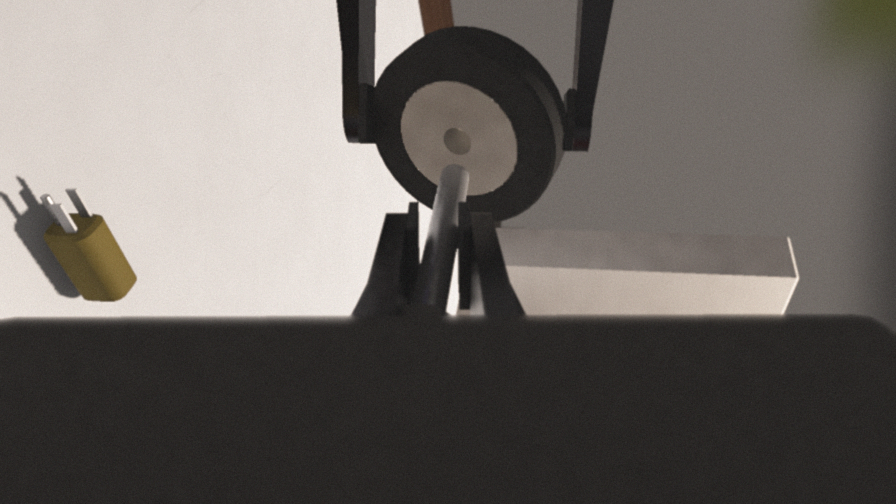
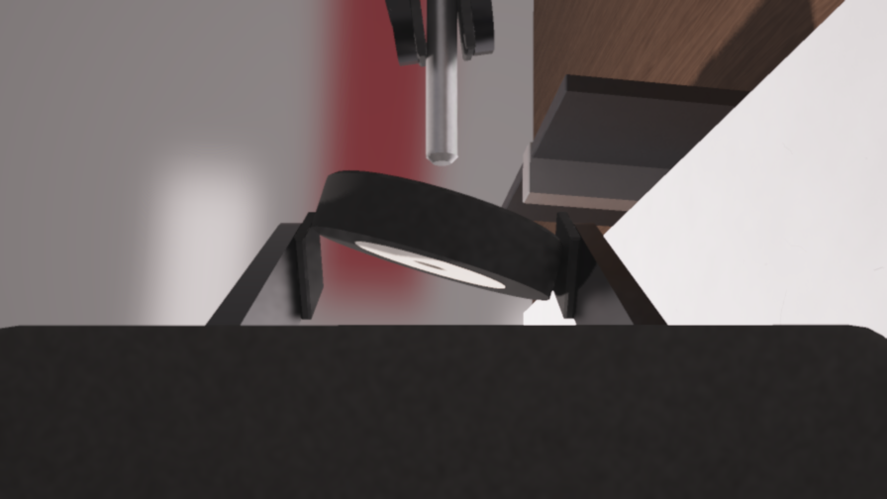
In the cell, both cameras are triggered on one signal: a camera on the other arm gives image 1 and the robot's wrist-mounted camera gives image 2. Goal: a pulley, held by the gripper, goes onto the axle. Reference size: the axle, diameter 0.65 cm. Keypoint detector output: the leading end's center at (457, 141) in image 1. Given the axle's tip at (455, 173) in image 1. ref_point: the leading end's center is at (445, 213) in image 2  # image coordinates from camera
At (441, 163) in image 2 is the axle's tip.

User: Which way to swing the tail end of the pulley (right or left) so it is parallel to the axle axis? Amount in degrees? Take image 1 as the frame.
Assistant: left, 16°

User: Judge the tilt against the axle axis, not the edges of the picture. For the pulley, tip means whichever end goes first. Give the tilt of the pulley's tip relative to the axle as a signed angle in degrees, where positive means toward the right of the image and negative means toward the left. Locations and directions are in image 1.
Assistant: -16°

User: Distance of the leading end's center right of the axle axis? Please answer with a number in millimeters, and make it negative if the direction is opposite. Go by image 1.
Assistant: -1

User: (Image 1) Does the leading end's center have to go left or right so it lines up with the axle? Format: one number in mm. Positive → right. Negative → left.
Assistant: 1

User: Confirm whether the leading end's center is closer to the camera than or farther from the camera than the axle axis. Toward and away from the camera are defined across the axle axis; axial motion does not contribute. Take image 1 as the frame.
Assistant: closer

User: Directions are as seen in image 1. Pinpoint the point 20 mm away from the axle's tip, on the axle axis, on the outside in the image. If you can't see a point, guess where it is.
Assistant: (464, 129)

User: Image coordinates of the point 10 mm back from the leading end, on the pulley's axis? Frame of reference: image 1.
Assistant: (472, 123)

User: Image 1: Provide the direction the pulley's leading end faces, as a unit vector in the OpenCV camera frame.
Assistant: [-0.39, 0.58, -0.72]

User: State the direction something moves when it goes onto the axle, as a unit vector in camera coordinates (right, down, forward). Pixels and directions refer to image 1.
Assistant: [-0.11, 0.63, -0.77]

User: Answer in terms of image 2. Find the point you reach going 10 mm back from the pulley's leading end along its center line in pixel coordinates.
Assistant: (431, 261)

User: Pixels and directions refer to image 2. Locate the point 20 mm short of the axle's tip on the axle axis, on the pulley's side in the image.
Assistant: (441, 261)

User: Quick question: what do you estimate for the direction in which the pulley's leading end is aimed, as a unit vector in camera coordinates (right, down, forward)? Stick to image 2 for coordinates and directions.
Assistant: [0.28, -0.95, 0.12]

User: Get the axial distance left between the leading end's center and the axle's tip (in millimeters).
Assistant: 11 mm

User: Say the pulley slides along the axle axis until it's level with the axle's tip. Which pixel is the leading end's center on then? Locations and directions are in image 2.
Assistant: (445, 160)

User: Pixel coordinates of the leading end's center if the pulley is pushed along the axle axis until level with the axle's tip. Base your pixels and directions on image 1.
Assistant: (452, 165)

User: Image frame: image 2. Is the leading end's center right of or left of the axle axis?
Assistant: right

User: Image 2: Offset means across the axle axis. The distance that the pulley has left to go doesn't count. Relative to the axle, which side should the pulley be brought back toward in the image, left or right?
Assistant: Left
